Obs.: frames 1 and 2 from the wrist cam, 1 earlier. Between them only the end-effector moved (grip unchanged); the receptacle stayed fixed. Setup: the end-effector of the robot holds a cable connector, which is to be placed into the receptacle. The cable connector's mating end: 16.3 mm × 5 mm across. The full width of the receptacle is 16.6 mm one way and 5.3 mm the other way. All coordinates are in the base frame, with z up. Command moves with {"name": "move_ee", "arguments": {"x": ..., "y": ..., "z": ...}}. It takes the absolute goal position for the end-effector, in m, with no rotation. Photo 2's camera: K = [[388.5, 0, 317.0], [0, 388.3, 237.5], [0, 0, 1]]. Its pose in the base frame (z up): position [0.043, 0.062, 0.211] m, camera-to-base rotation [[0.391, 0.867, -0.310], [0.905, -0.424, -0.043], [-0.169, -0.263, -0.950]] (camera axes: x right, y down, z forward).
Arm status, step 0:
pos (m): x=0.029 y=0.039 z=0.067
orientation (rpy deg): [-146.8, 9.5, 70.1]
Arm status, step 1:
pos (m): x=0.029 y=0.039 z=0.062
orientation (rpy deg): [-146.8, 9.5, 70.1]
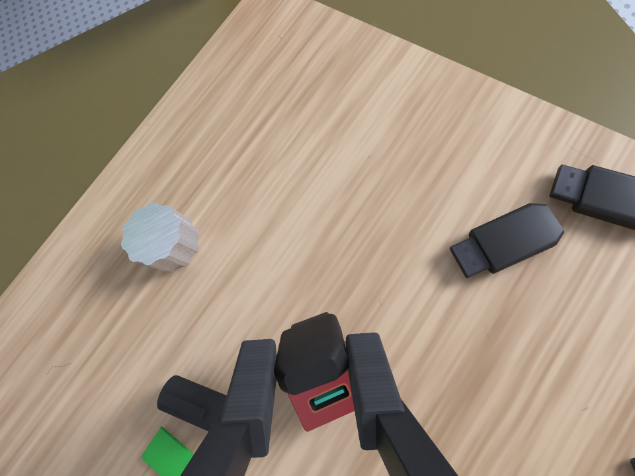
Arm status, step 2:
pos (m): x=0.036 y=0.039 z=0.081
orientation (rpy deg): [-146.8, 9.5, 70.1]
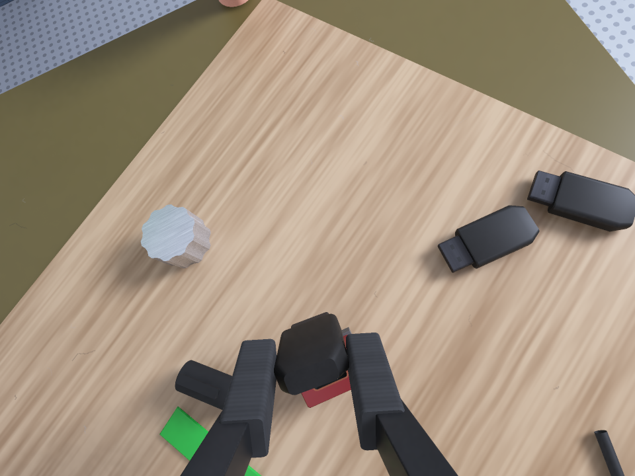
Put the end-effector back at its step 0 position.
{"name": "move_ee", "arguments": {"x": 0.029, "y": 0.039, "z": 0.067}}
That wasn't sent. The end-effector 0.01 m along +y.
{"name": "move_ee", "arguments": {"x": 0.036, "y": 0.049, "z": 0.081}}
